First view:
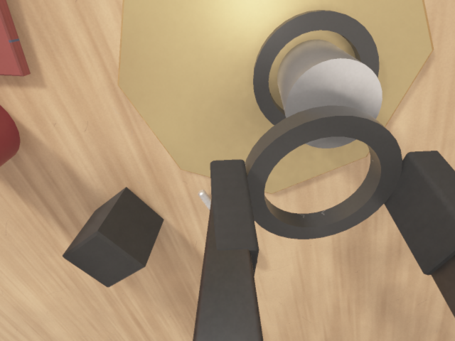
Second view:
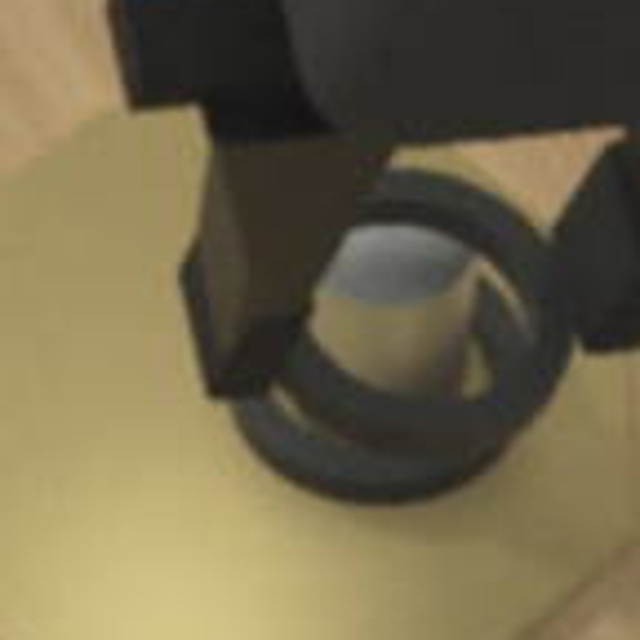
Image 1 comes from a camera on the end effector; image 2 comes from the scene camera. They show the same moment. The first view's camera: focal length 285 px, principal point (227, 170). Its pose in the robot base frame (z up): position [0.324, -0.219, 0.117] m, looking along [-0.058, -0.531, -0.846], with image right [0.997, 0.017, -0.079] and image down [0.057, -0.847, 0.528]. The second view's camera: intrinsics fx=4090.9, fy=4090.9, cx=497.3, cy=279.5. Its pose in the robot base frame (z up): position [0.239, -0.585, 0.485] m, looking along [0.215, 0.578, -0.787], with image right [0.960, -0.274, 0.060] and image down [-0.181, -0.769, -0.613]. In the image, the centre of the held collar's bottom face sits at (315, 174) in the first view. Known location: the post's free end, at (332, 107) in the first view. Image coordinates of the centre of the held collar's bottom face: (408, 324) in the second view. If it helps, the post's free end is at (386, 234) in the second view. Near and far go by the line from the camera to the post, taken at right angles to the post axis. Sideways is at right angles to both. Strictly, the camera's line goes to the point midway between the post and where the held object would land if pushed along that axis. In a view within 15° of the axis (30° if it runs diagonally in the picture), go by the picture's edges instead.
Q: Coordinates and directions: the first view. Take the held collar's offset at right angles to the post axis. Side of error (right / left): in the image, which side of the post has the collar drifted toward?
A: Left
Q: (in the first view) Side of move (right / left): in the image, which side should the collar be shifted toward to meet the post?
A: Right
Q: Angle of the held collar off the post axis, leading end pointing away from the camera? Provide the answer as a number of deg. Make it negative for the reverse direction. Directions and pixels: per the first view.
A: -8
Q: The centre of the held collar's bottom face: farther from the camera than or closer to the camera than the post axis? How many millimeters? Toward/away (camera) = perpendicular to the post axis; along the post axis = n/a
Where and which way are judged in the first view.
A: 15.3 mm farther
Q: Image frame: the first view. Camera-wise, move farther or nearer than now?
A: Nearer
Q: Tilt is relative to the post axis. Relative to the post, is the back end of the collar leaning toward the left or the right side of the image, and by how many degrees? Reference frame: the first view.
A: Toward the right side, 5 degrees
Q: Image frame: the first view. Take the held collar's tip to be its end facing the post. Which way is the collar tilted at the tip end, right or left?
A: Left
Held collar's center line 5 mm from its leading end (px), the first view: (320, 184)
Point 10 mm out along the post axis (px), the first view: (341, 121)
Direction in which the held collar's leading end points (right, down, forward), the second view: [-0.23, 0.58, 0.78]
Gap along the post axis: 4.8 mm
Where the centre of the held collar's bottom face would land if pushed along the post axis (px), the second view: (406, 345)
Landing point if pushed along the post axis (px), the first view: (312, 166)
